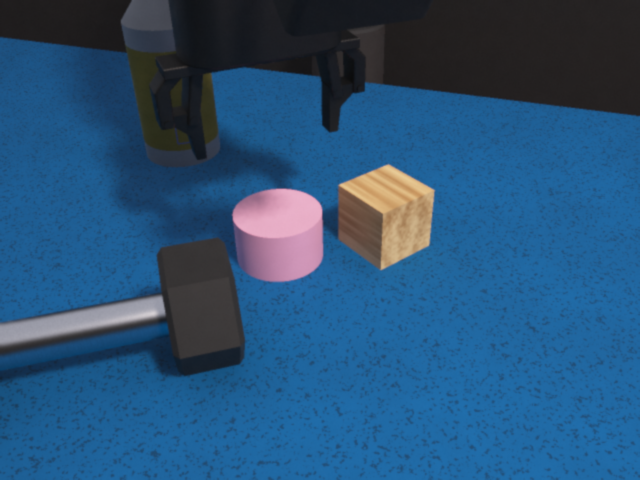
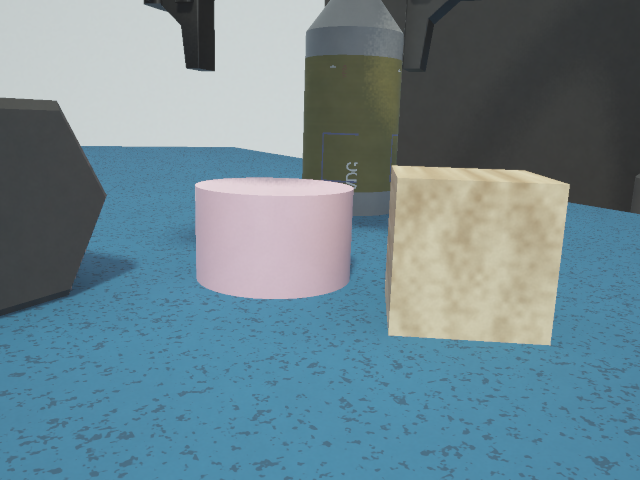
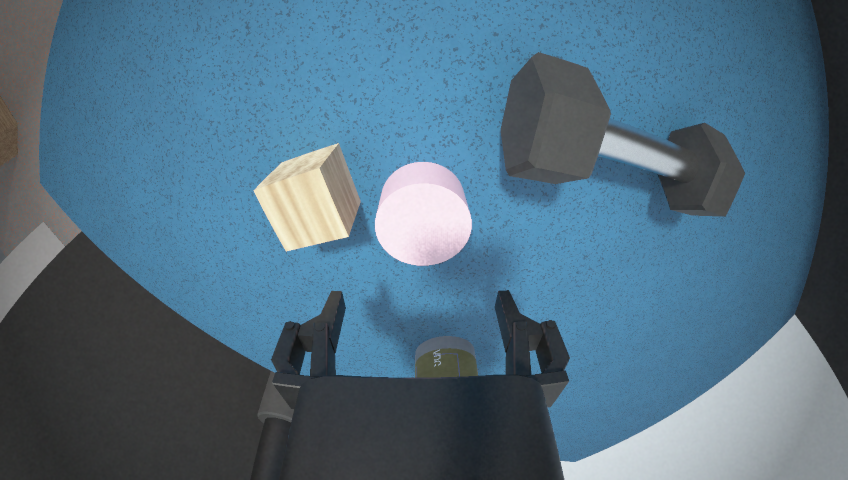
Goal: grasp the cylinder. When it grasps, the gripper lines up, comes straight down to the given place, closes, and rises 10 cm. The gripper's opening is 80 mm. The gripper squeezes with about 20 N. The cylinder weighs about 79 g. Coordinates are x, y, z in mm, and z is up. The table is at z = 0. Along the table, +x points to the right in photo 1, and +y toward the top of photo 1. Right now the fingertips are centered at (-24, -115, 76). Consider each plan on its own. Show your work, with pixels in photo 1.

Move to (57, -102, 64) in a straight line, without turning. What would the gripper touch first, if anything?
Path of the gripper's tip: (266, 140) to (393, 146)
Height above the table: 76 mm to 64 mm
Nothing is in the way.
Answer: Nothing

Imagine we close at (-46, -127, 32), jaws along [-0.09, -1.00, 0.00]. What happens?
Open fingertips: (223, 248) and (247, 180)
Their height above the table: 32 mm
Way in: clear.
The fingers overlap it by 2 mm from their tips.
They meet a corner or a slope.
That's too steep for friction to hold.
Answer: It slips out as the fingers close.
